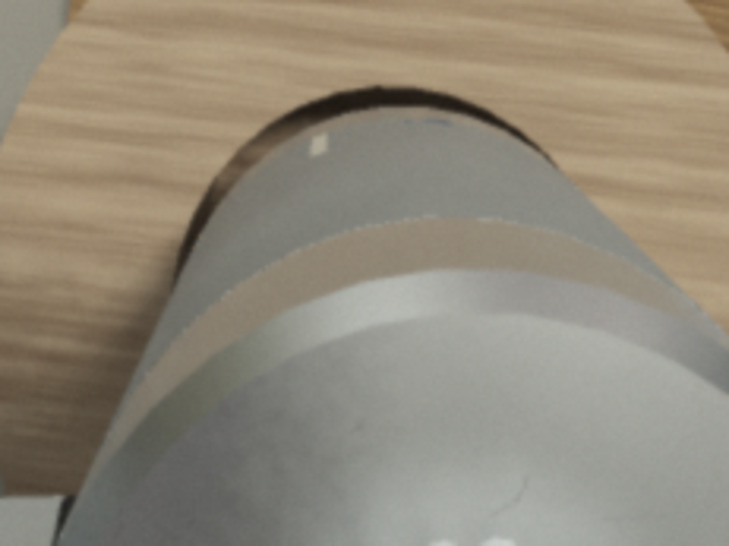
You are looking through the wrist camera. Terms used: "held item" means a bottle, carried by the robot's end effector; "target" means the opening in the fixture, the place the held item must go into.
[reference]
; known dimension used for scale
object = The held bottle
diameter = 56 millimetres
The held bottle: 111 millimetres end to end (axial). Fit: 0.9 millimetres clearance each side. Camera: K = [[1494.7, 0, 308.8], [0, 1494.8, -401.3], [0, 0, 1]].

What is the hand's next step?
Shift the bottle 1.3 mm to the left. Then slide it straight in.
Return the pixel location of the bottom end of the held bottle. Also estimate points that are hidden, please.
(405, 350)
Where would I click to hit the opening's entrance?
(392, 320)
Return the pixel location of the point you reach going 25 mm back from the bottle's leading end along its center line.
(417, 413)
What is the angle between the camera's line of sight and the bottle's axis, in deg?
14 degrees
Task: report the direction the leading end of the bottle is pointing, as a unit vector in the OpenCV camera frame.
[0.02, 0.23, 0.97]
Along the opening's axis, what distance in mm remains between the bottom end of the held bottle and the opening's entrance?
Unclear from nearly end-on: probably 7 to 29 mm. A side view would settle it.
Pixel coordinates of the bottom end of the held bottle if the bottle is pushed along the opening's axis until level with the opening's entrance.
(402, 321)
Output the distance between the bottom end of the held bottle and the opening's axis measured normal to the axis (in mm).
1.3 mm
